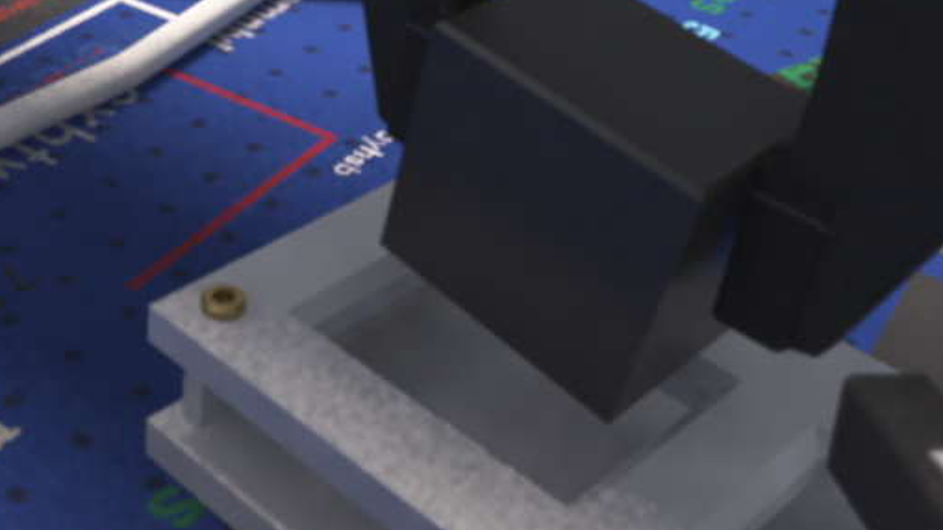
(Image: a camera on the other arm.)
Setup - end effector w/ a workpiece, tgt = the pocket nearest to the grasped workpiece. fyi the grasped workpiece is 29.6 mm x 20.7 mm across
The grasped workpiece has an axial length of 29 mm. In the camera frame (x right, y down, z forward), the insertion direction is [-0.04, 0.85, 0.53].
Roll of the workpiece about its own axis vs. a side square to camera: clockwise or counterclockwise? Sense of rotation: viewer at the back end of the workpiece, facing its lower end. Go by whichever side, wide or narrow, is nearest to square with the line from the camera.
Clockwise

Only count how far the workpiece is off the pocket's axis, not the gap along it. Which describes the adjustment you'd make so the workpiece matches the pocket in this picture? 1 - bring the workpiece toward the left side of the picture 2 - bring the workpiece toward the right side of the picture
1

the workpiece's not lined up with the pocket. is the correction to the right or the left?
to the left

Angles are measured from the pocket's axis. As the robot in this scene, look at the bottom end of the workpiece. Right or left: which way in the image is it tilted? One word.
left

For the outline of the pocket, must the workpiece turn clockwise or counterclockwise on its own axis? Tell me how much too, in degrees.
0.0 degrees

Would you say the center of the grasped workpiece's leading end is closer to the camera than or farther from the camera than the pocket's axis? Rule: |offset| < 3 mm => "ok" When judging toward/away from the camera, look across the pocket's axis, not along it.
Farther

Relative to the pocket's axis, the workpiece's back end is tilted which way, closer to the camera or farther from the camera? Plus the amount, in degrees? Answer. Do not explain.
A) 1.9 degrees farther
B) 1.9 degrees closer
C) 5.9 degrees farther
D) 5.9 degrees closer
D

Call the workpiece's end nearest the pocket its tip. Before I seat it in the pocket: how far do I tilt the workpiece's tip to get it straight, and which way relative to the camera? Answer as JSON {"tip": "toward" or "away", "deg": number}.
{"tip": "toward", "deg": 5.9}

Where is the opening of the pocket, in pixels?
(509, 345)

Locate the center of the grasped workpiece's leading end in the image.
(550, 290)

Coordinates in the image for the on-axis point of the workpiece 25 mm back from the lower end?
(619, 98)

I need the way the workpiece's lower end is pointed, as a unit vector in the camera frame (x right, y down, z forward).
[-0.10, 0.77, 0.63]

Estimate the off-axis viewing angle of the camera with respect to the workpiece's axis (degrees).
48.4 degrees

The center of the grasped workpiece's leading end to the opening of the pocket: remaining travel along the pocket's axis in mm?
4.4 mm

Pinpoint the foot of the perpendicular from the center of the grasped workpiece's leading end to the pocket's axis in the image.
(515, 311)

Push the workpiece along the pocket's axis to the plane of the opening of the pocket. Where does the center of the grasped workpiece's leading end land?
(543, 324)

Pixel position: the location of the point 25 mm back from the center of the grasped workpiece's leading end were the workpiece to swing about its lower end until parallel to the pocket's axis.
(593, 78)
